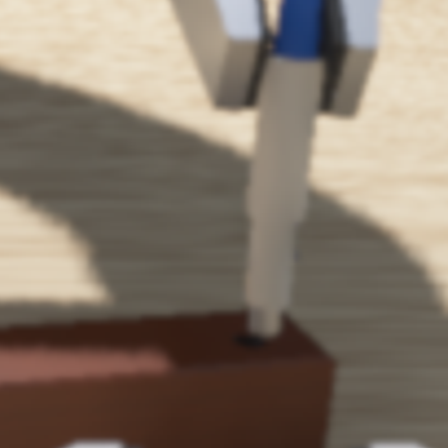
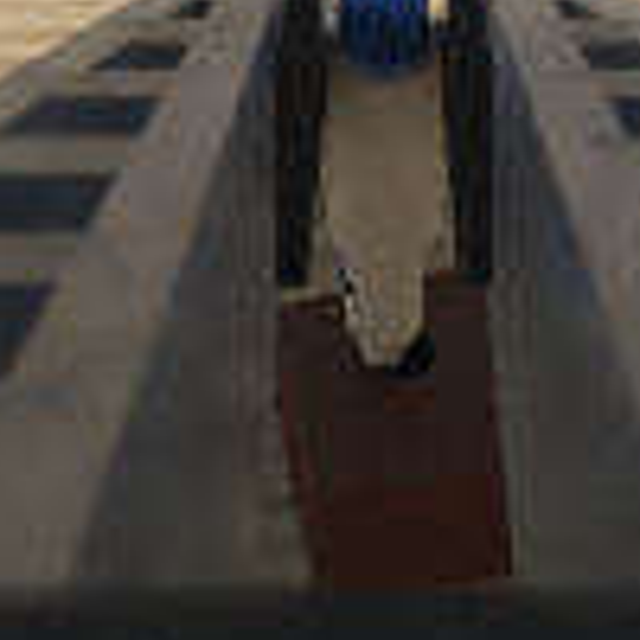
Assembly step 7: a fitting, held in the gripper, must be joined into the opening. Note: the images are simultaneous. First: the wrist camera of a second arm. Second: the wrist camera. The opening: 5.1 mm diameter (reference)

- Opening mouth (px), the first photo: [250, 340]
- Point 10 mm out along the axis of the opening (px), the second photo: [406, 292]
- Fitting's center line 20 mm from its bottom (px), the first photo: [277, 204]
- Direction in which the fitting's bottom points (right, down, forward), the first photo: [-0.10, 0.92, 0.39]
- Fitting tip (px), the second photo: [383, 343]
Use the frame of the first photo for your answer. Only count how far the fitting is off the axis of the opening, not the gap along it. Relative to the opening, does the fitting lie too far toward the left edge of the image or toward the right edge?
It lies too far toward the right edge.
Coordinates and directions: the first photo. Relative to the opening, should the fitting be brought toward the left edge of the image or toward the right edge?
It should be brought toward the left edge.
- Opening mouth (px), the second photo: [405, 353]
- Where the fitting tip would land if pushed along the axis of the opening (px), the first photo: [262, 340]
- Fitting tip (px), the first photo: [263, 329]
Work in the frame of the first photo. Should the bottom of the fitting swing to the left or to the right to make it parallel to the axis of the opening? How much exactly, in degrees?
0 degrees
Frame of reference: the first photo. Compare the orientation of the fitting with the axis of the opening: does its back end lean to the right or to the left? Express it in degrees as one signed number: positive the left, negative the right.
0
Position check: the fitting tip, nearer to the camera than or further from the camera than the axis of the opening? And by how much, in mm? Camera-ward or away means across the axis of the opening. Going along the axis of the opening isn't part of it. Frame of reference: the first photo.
0.5 mm further
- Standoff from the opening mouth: 1.9 mm
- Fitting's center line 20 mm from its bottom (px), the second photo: [383, 213]
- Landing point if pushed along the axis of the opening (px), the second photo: [383, 354]
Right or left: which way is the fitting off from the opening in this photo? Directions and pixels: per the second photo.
It's off to the left.
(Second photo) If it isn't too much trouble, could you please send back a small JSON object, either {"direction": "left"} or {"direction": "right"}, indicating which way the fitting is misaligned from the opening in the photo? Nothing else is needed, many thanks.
{"direction": "left"}
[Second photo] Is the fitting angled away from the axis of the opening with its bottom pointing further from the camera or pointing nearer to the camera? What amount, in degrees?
0 degrees
